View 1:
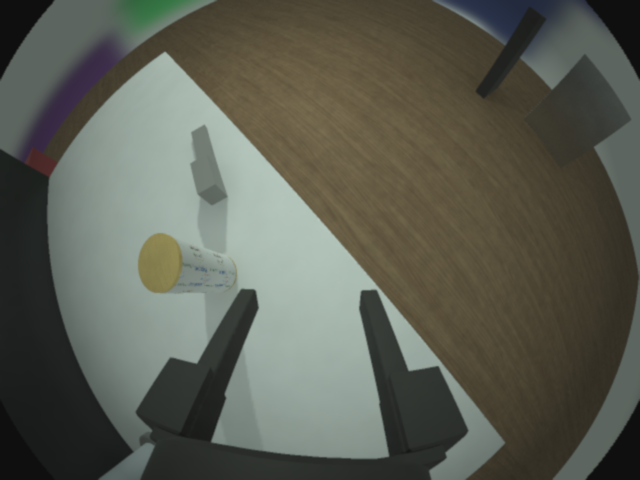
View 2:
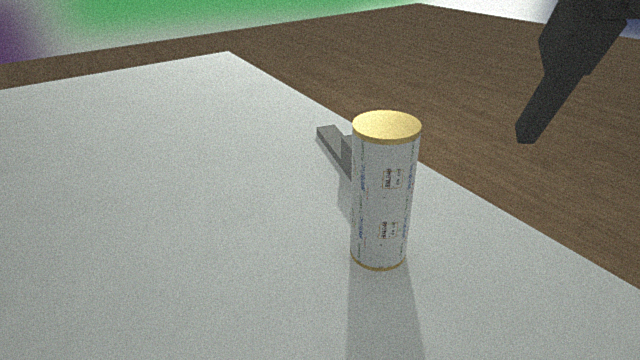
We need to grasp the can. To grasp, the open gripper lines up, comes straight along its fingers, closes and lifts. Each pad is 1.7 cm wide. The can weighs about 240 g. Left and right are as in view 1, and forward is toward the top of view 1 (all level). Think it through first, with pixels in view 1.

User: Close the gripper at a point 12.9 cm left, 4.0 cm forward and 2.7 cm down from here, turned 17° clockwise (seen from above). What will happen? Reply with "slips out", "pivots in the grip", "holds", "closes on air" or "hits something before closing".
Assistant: Open fingertips: (154, 237) and (203, 259)
Their height above the table: 11.2 cm
Way in: clear.
The fingers overlap it by 3.0 cm from their tips.
Width at the pads: 5.2 cm
Once gripped, the pads press on it head-on.
Weight: about 240 g
Center of mass: (195, 269)
The pads can hold that.
Answer: holds
